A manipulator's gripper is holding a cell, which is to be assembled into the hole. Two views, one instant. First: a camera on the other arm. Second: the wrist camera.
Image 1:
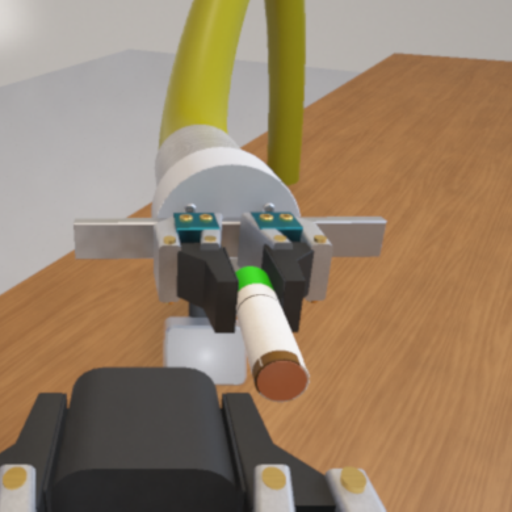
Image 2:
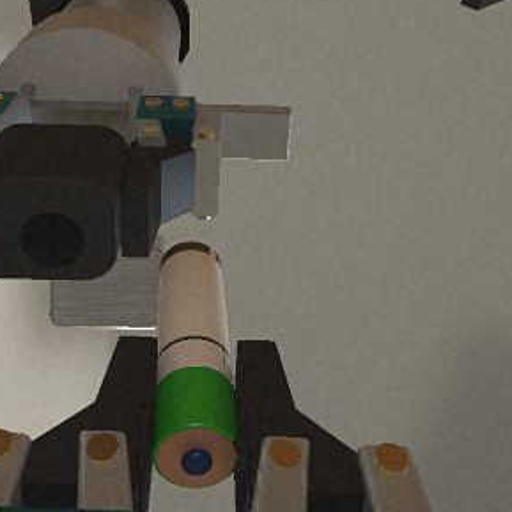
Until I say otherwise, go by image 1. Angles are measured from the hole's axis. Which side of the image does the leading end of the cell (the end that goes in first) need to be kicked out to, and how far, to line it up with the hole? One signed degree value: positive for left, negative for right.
-2°
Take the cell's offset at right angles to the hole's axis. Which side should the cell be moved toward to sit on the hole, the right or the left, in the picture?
left
